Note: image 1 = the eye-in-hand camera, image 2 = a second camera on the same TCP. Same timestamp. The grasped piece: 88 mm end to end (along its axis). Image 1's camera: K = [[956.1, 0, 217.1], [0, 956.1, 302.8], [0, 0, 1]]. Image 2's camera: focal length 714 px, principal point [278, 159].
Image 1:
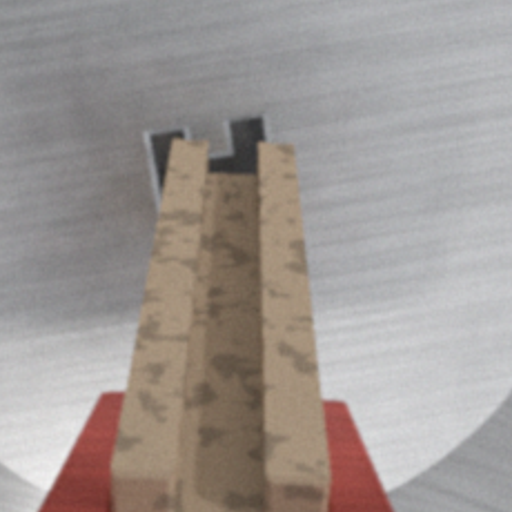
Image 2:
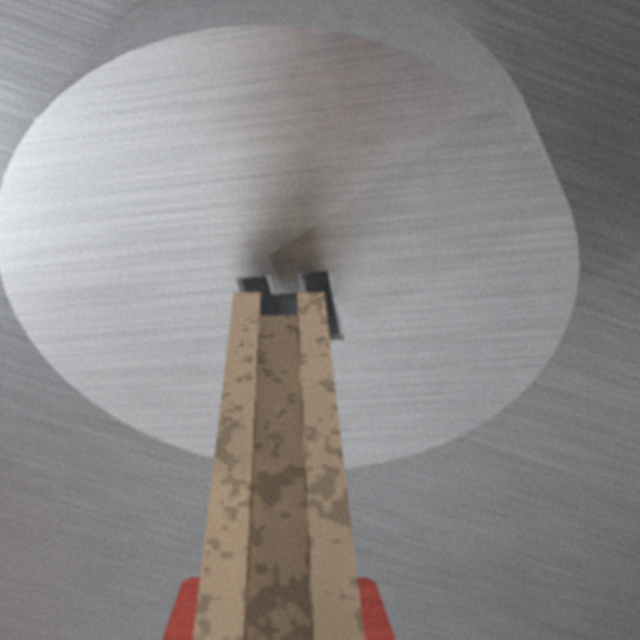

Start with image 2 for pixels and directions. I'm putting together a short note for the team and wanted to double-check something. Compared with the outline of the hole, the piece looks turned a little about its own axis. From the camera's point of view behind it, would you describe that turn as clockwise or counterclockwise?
Clockwise
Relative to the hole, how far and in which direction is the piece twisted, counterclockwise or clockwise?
It's twisted 10° clockwise.
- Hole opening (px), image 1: [215, 182]
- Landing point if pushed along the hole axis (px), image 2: [281, 306]
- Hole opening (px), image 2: [291, 309]
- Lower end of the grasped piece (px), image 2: [278, 330]
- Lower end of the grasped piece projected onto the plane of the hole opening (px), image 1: [228, 187]
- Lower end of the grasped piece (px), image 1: [231, 195]
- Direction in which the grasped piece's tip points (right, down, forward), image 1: [0.03, -0.51, 0.86]
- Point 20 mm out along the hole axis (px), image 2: [285, 373]
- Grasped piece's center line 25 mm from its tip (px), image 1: [228, 261]
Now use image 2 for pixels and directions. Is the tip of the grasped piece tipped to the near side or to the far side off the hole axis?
Far side
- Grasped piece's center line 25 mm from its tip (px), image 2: [278, 399]
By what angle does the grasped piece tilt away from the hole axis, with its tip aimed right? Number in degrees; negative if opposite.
-4
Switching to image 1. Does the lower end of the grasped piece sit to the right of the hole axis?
Yes
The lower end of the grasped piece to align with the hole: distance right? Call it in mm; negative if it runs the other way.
-2.4
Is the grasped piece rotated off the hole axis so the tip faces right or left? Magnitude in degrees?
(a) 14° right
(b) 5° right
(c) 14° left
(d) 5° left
b
